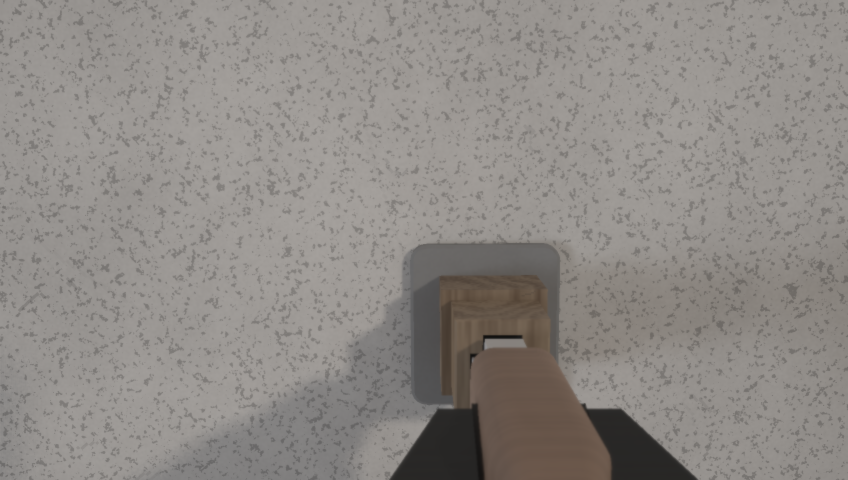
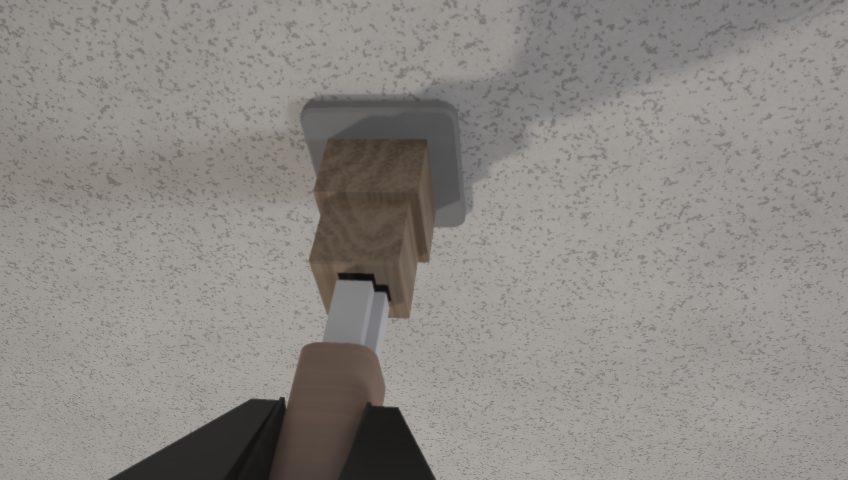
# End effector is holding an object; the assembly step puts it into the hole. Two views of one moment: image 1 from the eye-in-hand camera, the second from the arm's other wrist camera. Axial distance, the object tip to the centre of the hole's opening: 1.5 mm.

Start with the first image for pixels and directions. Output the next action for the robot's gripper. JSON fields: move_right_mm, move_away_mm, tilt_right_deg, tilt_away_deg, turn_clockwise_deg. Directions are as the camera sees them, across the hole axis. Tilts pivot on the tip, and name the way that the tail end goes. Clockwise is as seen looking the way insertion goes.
{"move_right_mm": 0.0, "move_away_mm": -0.1, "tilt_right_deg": 0, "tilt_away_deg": 0, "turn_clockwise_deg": 0}

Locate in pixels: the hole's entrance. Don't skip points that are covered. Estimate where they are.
[502, 368]

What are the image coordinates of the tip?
[503, 371]

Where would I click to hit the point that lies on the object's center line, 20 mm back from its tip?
[517, 413]

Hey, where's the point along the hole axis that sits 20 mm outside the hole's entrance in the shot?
[515, 408]

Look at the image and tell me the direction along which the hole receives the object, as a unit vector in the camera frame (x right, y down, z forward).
[0.00, -0.14, 0.99]

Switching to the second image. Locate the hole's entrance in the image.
[360, 292]

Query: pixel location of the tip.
[359, 298]

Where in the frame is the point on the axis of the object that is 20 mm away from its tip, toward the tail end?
[339, 393]

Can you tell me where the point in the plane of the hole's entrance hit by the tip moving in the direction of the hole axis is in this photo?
[360, 292]

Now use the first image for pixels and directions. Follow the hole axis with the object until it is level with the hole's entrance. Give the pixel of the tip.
[502, 368]
